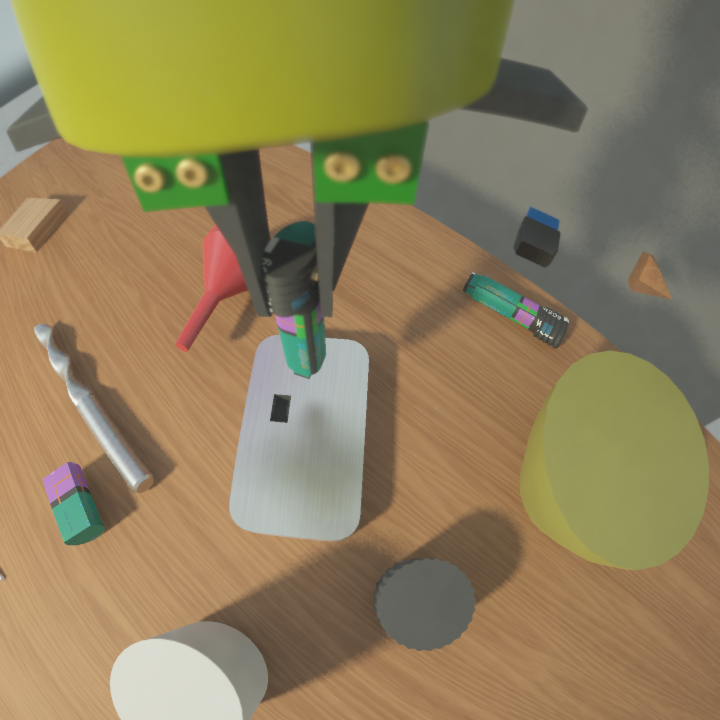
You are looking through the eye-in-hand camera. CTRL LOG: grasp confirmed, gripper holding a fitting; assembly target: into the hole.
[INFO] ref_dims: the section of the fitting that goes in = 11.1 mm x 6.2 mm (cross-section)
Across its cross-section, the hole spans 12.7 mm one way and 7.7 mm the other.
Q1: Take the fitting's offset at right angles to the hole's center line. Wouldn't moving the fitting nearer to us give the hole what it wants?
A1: Yes

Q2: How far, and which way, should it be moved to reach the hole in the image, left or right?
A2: 14.7 mm left

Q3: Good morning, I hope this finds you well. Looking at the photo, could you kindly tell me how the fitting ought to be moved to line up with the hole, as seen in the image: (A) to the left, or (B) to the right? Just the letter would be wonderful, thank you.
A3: A

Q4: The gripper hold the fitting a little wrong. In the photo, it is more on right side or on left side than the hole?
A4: Right side

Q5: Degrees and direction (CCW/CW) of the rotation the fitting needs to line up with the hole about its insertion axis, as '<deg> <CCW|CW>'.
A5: 15 CCW

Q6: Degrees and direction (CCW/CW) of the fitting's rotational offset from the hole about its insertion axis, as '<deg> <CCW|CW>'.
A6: 15 CW

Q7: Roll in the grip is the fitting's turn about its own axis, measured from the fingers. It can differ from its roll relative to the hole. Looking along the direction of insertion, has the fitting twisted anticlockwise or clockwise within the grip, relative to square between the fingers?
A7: clockwise

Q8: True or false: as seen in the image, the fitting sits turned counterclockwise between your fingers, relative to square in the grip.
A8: False
